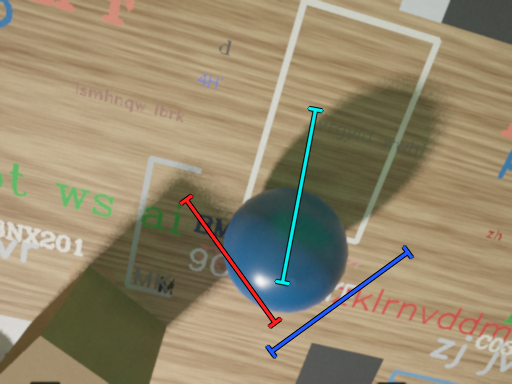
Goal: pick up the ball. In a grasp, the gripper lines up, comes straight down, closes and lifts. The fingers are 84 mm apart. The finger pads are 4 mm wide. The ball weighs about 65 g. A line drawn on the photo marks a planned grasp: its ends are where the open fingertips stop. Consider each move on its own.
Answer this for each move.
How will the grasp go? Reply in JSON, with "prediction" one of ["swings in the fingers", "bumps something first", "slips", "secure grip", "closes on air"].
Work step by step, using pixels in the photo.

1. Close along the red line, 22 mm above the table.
Open fingertips: (186, 199) and (275, 322)
Way in: clear.
The fingers overlap it by 19 mm from their tips.
They meet a corner or a slope.
That's too steep for friction to hold.
Answer: {"prediction": "slips"}

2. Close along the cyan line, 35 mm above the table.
Open fingertips: (282, 282) and (315, 109)
Way in: a finger hits the ball at (279, 306).
Answer: {"prediction": "bumps something first"}
